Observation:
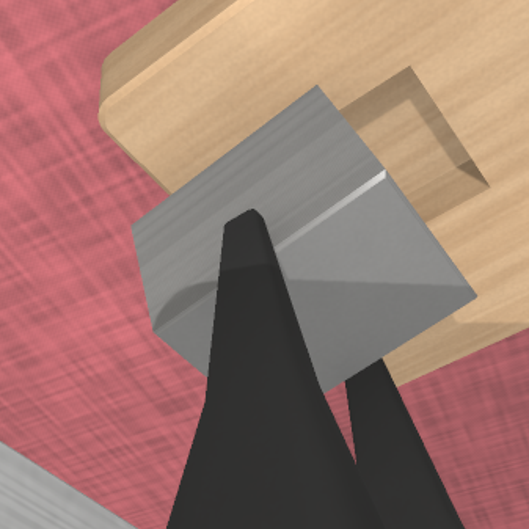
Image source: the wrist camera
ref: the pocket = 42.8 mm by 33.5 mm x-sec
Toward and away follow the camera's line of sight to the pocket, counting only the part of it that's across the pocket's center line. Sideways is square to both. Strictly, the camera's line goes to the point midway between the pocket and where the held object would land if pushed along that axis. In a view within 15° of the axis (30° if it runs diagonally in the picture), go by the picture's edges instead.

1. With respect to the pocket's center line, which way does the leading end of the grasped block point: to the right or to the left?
left
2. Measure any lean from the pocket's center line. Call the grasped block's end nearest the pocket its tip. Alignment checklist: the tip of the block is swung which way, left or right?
left
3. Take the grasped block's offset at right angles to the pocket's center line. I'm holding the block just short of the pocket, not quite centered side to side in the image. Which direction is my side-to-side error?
Leftward.
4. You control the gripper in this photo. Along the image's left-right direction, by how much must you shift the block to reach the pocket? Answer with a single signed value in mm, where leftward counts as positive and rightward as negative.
-15.1 mm
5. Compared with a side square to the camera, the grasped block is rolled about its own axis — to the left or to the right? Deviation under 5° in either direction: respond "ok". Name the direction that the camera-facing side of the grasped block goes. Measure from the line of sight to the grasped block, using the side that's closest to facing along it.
left
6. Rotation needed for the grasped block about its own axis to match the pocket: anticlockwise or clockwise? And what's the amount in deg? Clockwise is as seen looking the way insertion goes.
1° anticlockwise
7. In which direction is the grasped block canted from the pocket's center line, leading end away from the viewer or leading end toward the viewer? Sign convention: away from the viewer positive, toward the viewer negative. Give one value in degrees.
3
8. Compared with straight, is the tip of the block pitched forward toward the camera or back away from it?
The tip is pitched back away from the camera.
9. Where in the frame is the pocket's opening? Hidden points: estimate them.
(347, 191)
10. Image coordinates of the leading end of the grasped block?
(267, 210)
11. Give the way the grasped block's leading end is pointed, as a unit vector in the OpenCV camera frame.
[-0.14, -0.55, 0.82]
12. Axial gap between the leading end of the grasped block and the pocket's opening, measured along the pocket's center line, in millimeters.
3.3 mm
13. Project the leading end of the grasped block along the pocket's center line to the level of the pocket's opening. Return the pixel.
(265, 199)
